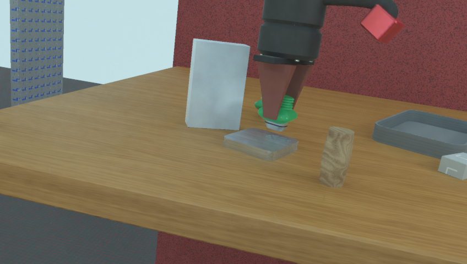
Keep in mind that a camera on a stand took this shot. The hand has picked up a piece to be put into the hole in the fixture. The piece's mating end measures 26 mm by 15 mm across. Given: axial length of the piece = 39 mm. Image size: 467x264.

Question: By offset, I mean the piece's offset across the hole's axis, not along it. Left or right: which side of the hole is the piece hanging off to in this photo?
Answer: left
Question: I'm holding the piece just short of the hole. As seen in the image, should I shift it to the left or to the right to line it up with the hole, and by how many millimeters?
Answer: To the right, 4.9 mm
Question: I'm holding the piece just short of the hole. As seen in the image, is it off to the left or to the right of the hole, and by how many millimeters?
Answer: To the left, 4.9 mm
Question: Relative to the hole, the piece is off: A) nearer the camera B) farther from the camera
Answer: B
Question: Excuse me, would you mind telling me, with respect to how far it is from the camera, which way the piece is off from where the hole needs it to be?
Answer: Too far from the camera
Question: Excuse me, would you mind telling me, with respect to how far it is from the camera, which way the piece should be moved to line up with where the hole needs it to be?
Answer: Nearer the camera
